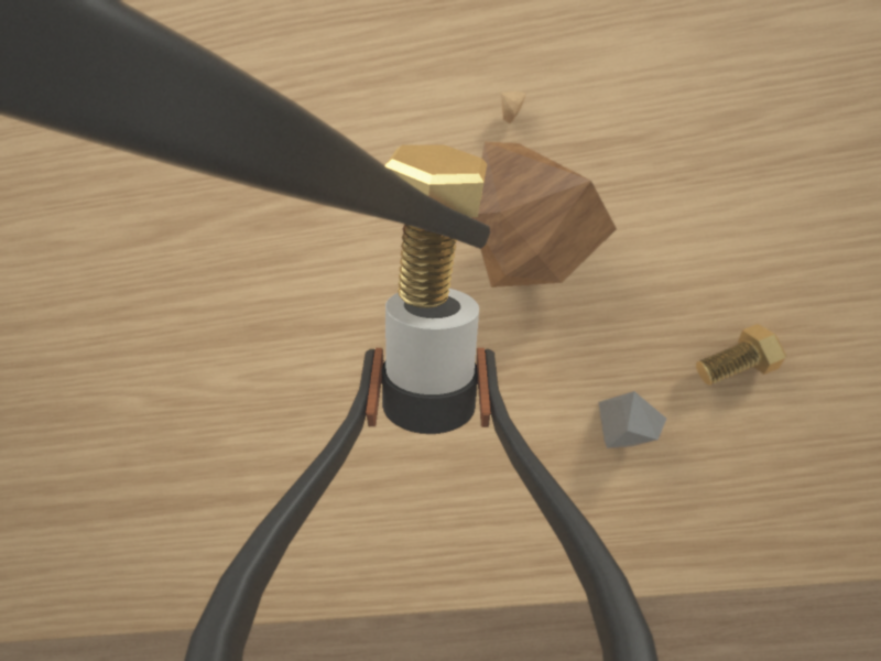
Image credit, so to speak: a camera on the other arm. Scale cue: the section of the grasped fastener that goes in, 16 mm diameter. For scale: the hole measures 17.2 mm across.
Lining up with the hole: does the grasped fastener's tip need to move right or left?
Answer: right
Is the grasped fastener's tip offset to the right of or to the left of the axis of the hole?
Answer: left
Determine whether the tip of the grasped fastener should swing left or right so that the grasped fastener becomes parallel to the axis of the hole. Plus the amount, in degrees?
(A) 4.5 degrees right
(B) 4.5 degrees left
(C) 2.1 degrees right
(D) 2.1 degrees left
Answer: A
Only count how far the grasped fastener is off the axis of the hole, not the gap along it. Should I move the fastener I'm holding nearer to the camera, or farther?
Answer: I should move it nearer.
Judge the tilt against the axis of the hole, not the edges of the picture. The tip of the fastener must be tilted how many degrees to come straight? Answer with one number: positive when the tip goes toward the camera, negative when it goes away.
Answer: +7.6°
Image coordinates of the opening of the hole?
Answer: (432, 305)
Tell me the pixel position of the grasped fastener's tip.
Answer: (423, 294)
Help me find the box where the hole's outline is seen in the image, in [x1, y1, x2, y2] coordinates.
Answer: [403, 293, 460, 318]
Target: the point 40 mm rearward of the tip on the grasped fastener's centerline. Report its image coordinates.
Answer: (438, 165)
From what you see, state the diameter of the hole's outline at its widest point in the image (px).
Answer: 57 px
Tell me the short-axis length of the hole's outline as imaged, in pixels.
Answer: 25 px
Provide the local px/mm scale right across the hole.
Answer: 3.3
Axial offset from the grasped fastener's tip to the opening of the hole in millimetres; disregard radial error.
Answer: 1.3 mm
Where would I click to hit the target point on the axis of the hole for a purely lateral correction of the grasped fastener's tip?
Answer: (432, 301)
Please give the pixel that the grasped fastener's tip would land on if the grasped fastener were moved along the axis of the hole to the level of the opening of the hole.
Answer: (423, 298)
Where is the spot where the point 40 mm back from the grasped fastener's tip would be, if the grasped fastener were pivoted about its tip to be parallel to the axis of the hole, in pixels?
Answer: (426, 159)
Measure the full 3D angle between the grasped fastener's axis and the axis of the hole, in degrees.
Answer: 8.8 degrees
